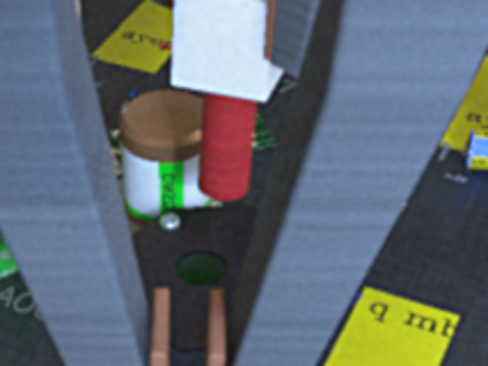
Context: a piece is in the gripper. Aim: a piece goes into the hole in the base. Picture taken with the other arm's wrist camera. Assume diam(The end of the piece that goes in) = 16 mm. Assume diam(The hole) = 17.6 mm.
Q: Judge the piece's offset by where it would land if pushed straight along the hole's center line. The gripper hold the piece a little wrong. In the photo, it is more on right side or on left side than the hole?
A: Right side

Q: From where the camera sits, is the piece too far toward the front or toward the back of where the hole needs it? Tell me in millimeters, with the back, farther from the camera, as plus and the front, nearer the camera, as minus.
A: +6 mm

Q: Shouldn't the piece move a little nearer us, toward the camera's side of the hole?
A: Yes

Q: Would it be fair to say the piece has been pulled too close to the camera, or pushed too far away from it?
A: pushed

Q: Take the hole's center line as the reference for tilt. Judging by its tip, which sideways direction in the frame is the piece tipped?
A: Left

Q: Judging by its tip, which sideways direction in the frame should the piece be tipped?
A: Right

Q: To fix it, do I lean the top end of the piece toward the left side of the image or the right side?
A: Left side

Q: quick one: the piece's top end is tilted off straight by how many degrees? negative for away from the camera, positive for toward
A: -6°

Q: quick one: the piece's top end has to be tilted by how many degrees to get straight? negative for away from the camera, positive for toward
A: +6°
